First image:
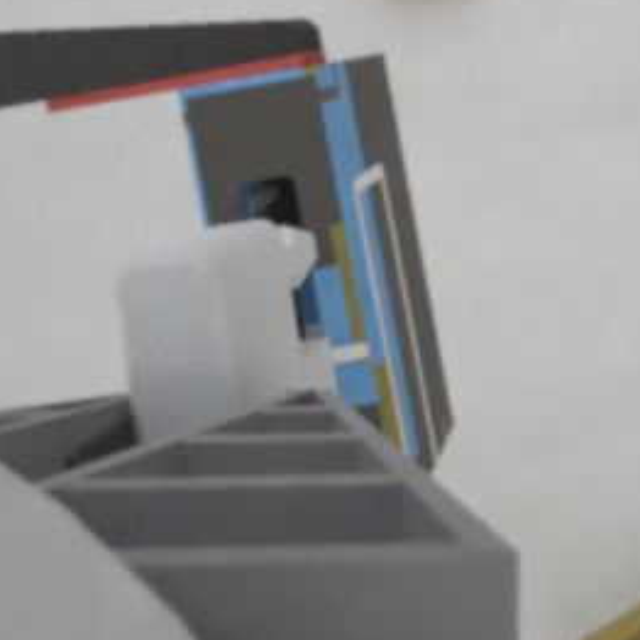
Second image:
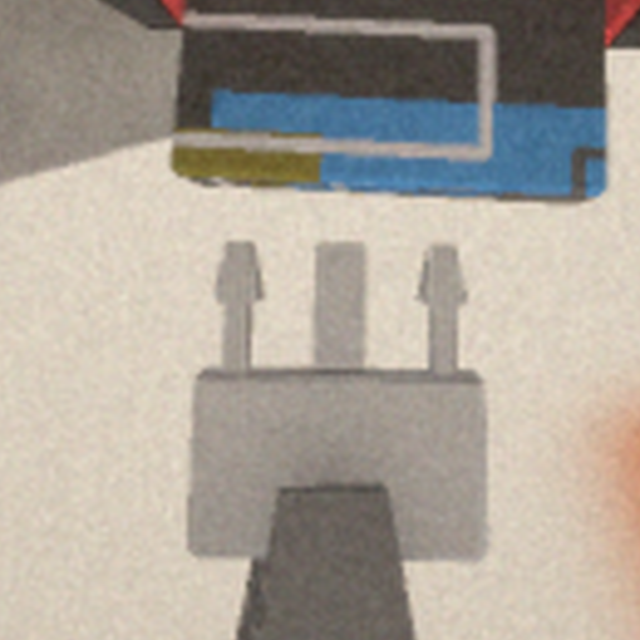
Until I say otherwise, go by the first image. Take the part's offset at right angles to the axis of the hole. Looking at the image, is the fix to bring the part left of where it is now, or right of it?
The fix is to bring it left.

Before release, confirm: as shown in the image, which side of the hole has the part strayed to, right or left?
Right

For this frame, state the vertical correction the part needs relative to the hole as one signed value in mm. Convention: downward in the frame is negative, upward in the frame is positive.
+4 mm

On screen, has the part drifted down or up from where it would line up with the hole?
Down

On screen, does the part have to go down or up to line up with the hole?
Up

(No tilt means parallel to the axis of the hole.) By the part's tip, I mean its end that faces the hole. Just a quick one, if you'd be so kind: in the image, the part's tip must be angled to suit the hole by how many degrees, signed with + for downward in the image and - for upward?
-2°

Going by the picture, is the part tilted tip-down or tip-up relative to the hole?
tip-down

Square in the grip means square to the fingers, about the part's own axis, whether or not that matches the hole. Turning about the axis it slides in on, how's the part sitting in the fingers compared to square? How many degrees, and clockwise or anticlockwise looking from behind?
8 degrees anticlockwise
